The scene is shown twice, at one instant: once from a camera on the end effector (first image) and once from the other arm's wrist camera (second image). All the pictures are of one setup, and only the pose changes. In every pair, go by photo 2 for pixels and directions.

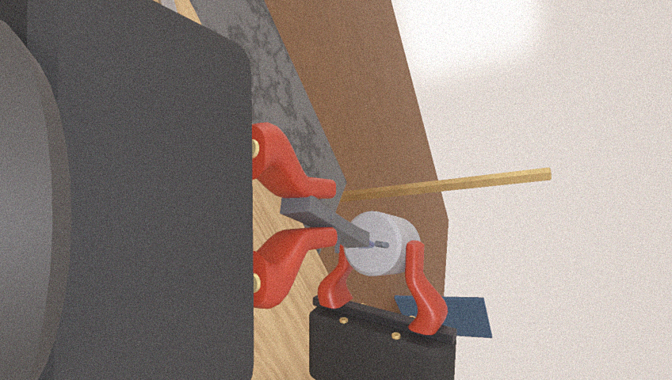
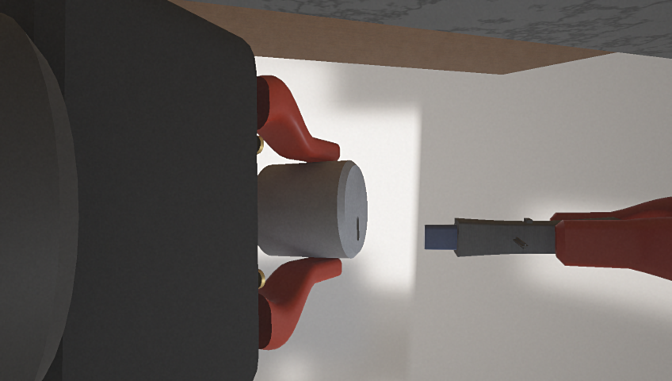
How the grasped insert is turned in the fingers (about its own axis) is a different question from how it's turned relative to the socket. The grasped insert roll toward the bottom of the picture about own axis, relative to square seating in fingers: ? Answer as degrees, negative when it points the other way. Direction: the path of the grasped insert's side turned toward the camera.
4.9
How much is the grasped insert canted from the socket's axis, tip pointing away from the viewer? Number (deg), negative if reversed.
-12.1
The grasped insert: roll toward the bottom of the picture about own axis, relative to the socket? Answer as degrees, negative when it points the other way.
11.7
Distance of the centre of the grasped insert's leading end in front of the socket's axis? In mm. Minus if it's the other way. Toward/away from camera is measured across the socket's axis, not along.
1
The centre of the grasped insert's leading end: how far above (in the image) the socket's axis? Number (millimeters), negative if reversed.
-3
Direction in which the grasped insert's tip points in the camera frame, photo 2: [-0.99, 0.01, 0.11]

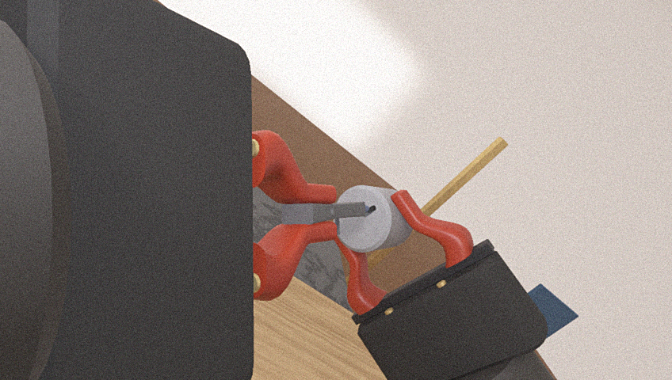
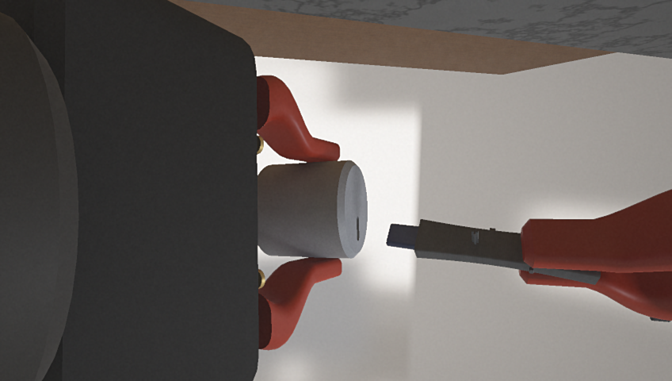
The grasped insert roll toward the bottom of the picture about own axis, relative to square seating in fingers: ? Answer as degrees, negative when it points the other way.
0.0
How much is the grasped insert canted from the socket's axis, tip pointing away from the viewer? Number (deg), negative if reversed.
6.4
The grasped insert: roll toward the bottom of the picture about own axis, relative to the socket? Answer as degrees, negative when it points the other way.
-30.9
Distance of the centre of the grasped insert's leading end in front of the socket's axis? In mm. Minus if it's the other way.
0
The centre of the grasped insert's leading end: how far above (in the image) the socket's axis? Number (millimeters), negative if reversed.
-2
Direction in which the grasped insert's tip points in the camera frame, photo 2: [-0.90, -0.08, 0.43]
